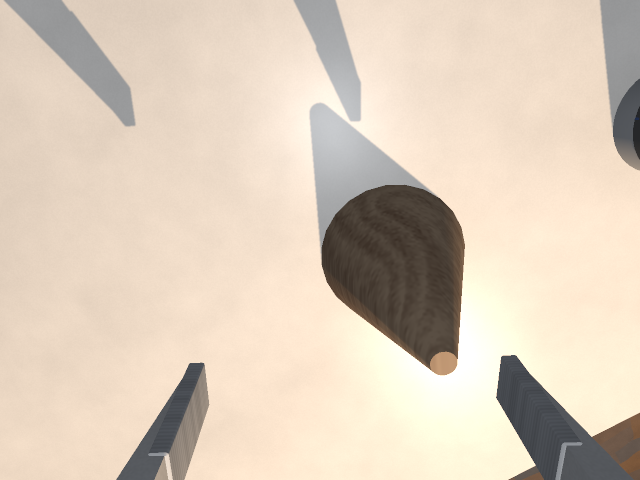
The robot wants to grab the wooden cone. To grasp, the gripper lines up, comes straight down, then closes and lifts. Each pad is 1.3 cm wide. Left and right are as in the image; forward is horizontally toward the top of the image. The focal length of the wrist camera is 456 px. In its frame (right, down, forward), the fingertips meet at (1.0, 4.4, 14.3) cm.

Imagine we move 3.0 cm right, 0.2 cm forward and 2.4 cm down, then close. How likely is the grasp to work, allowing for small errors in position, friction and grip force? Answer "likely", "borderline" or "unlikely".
likely
